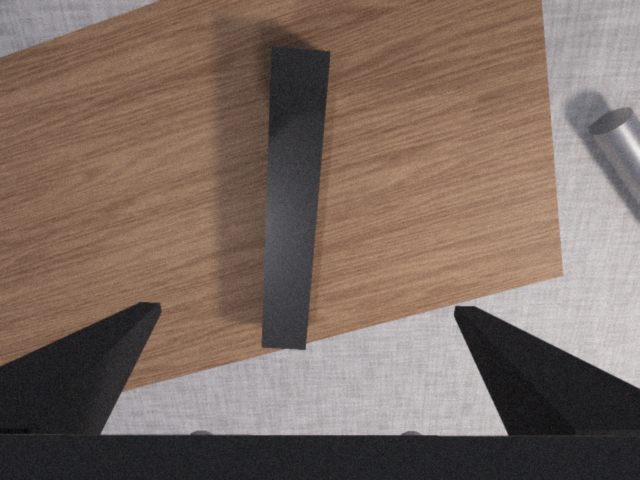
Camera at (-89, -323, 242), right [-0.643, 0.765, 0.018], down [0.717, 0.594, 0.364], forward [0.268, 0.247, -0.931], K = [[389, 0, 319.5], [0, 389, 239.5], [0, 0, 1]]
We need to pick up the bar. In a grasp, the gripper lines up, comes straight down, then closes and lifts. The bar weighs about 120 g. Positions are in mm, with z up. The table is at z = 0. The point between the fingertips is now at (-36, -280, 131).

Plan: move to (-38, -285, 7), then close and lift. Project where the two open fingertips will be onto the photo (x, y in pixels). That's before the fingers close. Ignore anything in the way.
(228, 196) and (384, 199)

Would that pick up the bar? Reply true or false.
true

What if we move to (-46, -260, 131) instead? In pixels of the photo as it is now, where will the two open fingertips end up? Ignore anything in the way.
(228, 320) and (515, 323)

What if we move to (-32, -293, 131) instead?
(118, 294) and (417, 298)

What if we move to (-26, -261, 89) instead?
(219, 296) and (434, 299)

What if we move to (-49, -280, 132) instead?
(182, 283) and (484, 286)
